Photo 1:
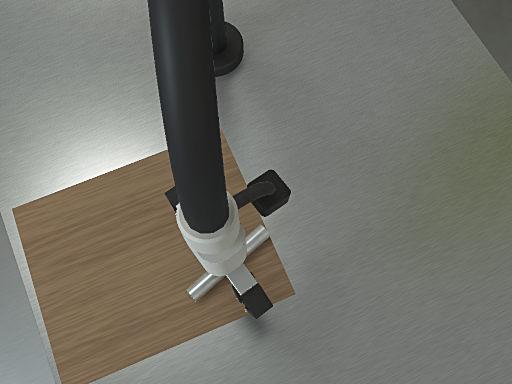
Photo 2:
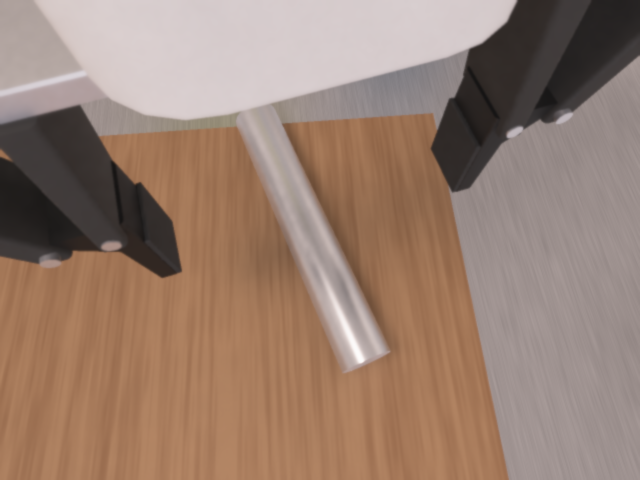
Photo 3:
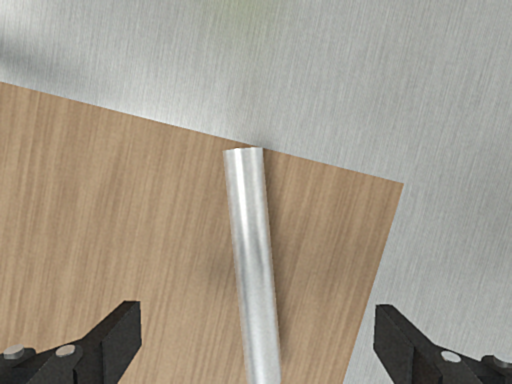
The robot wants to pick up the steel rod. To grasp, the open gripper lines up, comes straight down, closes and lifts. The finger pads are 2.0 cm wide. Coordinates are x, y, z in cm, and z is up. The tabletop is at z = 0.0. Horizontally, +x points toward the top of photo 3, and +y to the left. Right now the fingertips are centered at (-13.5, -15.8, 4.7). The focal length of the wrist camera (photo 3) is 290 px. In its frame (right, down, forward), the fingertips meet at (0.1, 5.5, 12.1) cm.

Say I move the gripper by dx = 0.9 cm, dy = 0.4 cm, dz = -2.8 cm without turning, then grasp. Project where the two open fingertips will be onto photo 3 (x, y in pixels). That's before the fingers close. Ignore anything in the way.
(155, 276) and (346, 279)

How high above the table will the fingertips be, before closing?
1.9 cm

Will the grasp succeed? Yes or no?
No
